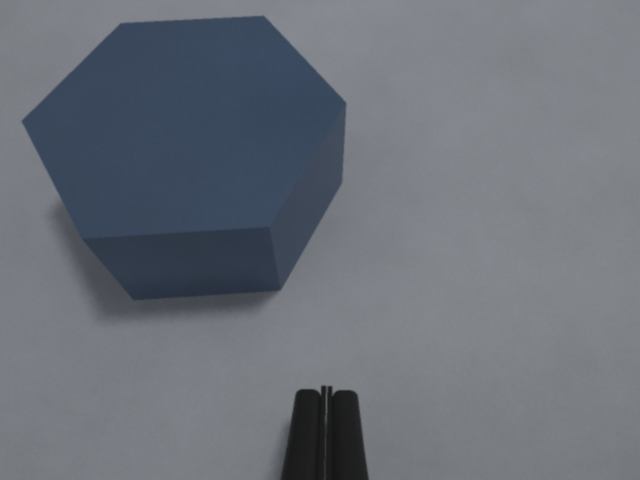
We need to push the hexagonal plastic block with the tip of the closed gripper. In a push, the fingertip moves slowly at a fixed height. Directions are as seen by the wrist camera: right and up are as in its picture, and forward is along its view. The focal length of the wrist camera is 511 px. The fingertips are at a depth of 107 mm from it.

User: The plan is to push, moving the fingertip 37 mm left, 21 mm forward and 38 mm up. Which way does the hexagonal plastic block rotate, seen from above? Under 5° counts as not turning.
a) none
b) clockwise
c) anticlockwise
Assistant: b
